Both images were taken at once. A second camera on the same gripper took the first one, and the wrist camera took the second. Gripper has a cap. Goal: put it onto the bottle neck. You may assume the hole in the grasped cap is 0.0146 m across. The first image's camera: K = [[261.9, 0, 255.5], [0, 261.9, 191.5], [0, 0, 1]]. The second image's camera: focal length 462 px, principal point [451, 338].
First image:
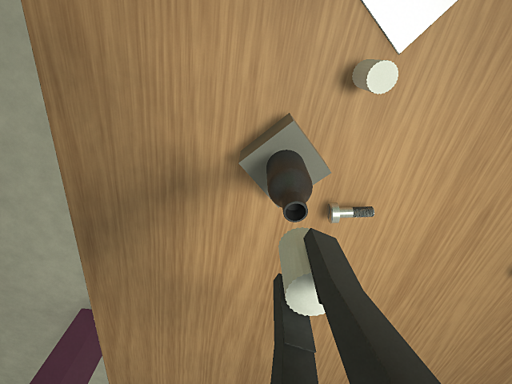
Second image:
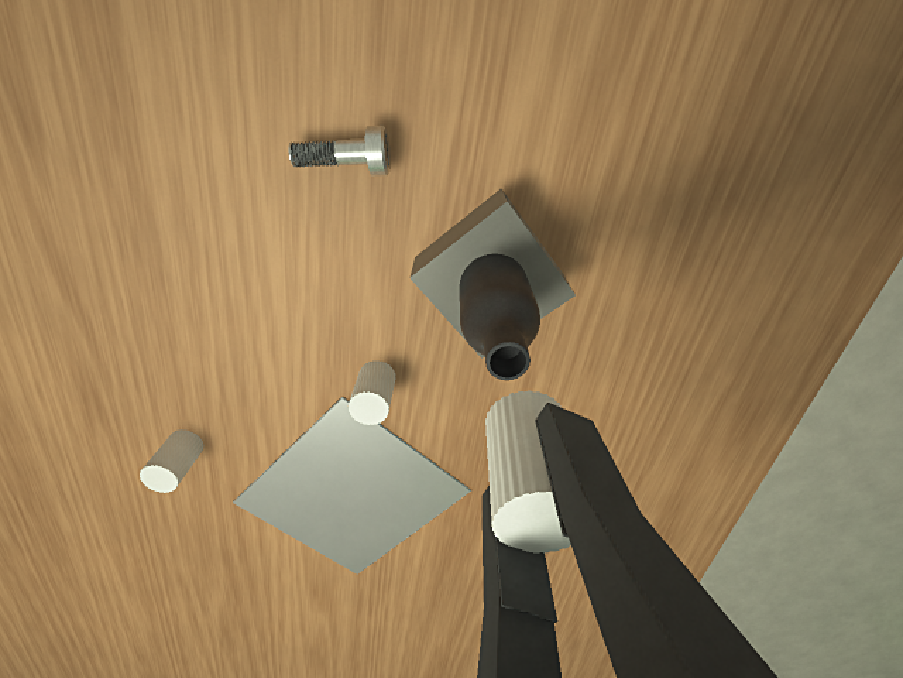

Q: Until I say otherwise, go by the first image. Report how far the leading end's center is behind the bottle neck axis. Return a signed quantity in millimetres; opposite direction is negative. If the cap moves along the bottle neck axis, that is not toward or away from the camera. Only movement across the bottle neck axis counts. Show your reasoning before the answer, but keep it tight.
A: The first image: leading end at [300, 246], bottle neck at [295, 212]
The second image: leading end at [525, 421], bottle neck at [508, 362]
Let g be the gap along the axis, d the offset away from the first image's camera, and s the offset to the right in the first image
s ≈ -1.4 mm
In the first image it looks 15.3 mm out along the axis: 0.55 g + 0.83 d + 0.01 s = 15.3
In the second image it looks 15.3 mm out along the axis: 0.52 g - 0.85 d + 0.03 s = 15.3
Solving: g = 28.6 mm, d = -0.5 mm
=> -0.5
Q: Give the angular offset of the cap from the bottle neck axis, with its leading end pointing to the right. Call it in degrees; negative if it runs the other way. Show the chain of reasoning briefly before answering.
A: Leading end at [300, 246]
20 mm back along its center line: [308, 276]
If it were straight, that would be at [307, 280]
The difference has a component of 1.7 px to the right
At about 2.64 px/mm, that's 1.7 / 2.64 = 0.6 mm
Its rear end leans asin(0.6 / 20) = 2° that way, so its leading end points to the left
=> -2
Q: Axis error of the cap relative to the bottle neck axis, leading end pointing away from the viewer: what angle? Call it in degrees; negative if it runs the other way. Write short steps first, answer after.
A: If it were straight, the cap would be seen about 41° from end-on
It's seen about 36° from end-on
Its rear end leans 41 - 36 = 5° toward the viewer, so its leading end points away from the viewer
=> 5
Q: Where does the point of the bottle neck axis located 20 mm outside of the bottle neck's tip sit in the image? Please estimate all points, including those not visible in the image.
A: [300, 234]
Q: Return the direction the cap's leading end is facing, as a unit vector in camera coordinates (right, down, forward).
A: [0.00, -0.39, 0.92]
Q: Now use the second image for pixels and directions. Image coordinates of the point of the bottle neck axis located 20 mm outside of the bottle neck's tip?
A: [515, 400]
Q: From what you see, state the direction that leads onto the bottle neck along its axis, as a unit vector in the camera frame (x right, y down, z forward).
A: [0.01, -0.47, 0.88]
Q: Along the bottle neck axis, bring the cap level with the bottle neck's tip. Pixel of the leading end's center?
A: [512, 362]
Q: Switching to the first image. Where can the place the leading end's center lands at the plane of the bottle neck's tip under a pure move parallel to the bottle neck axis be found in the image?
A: [293, 212]
